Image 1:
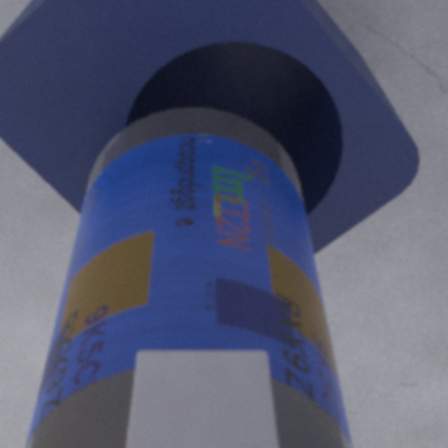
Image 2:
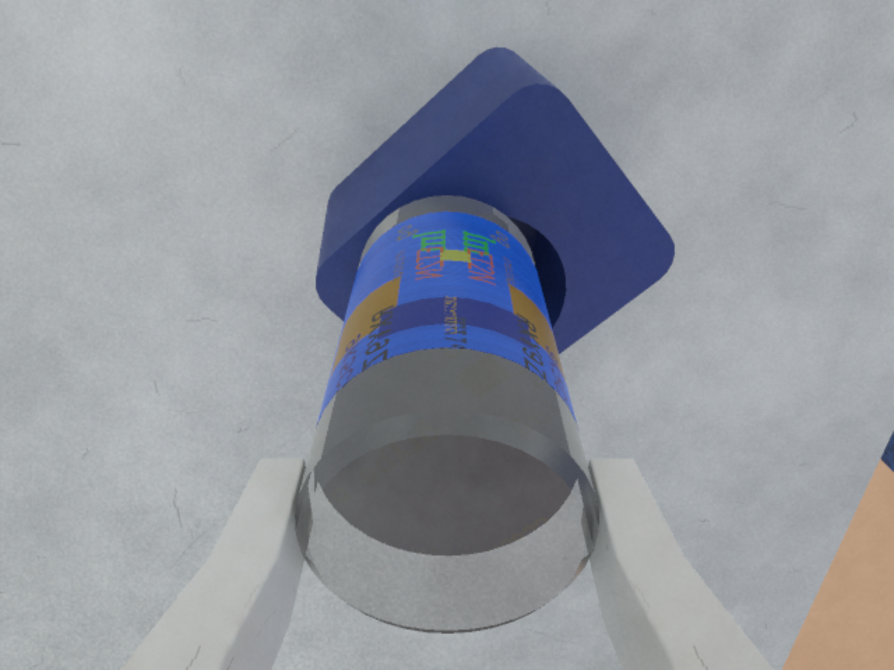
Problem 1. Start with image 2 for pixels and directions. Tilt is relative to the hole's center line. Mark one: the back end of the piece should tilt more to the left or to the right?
right
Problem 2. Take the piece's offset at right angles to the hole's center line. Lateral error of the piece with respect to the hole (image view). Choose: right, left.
Left
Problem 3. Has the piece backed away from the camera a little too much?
No
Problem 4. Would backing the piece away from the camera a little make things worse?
No
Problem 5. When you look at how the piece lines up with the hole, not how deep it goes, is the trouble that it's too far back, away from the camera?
No
